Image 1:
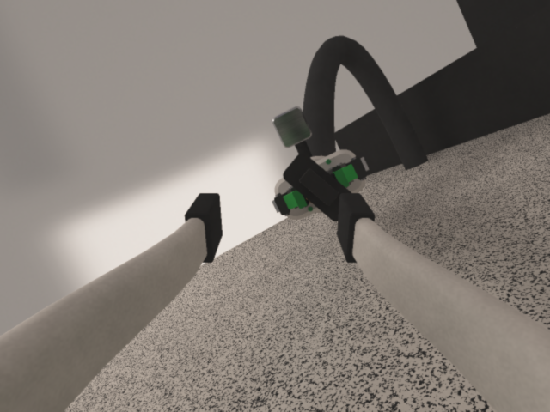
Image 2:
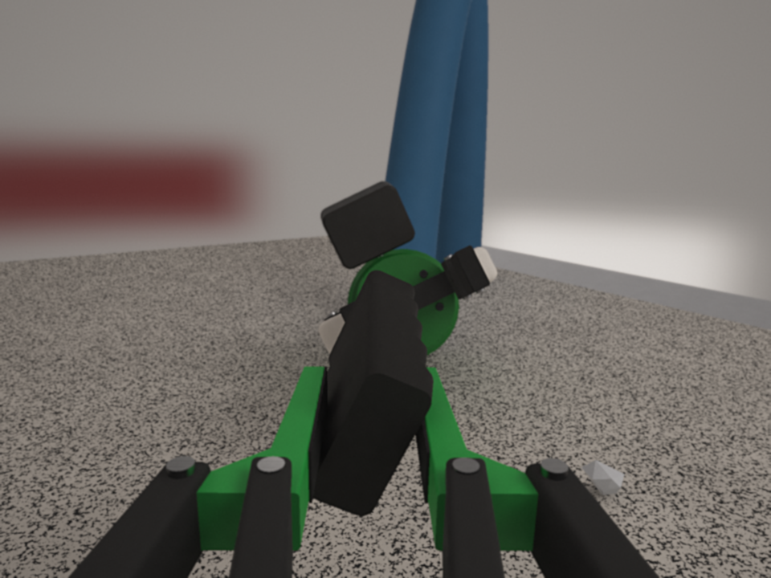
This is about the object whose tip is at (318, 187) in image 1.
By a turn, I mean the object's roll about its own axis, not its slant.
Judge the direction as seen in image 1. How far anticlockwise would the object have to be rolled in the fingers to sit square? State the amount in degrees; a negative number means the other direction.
-24
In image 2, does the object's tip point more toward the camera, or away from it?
away
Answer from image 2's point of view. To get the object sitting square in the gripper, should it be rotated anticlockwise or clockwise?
anticlockwise
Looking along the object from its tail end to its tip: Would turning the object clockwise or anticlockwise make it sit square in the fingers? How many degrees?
24° anticlockwise
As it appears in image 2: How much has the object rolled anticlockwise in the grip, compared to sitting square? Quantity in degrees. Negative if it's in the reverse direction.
-24
